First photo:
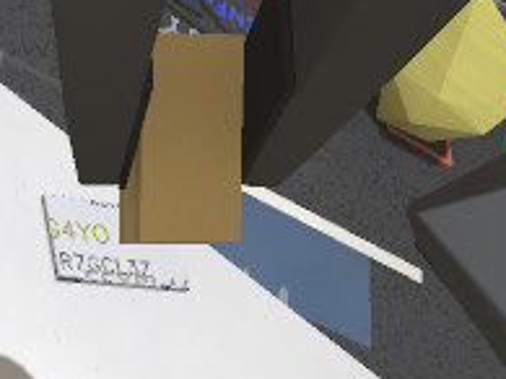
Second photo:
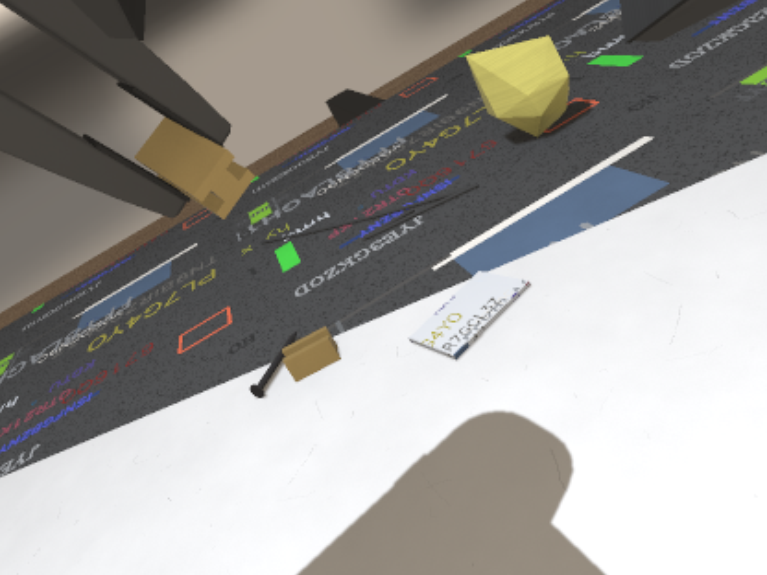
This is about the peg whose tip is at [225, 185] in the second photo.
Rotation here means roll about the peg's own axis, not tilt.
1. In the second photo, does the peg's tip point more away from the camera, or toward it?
Toward
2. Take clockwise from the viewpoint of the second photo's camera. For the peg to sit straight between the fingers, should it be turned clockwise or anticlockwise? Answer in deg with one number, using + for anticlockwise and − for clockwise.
6
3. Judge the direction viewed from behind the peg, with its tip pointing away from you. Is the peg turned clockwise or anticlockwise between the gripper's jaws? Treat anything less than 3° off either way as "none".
Anticlockwise
